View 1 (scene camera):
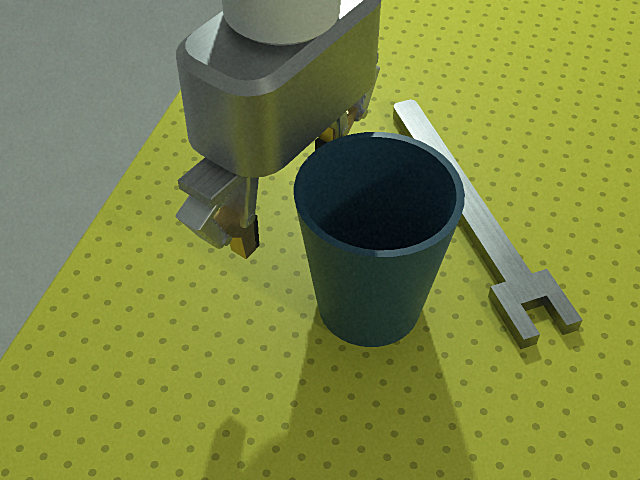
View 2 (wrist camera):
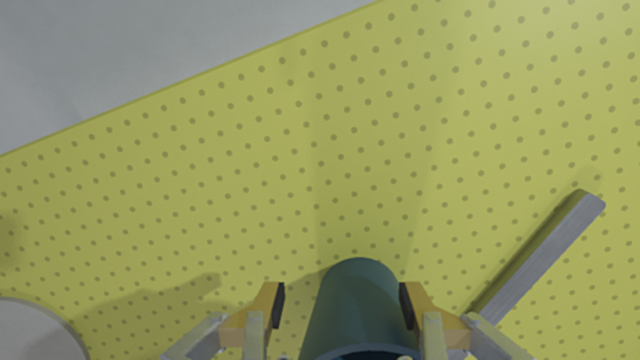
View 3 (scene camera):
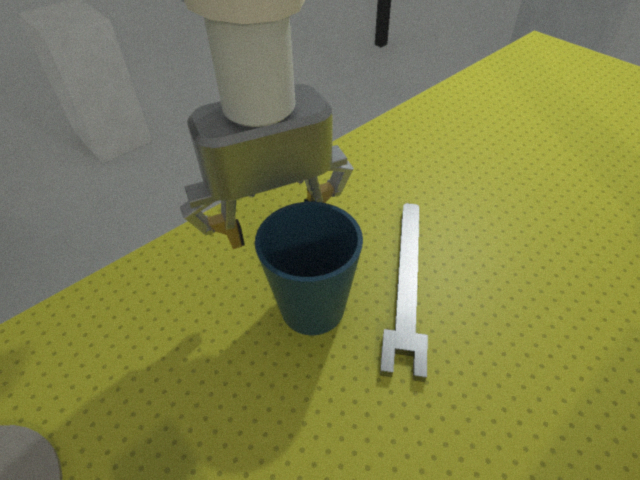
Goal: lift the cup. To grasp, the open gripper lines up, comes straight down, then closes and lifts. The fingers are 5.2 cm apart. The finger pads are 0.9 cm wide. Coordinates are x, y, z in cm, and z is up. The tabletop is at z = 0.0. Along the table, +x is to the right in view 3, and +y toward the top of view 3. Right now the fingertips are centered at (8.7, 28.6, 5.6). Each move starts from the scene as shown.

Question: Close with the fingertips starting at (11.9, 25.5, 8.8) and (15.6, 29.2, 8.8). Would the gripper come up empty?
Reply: Yes

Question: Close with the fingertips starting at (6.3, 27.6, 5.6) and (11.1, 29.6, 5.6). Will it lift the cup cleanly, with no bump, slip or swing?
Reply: No.

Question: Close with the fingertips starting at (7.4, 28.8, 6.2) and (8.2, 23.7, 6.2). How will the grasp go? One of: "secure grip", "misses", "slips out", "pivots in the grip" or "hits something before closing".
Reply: hits something before closing

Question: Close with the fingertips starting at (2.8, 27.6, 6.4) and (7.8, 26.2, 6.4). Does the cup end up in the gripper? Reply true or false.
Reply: false
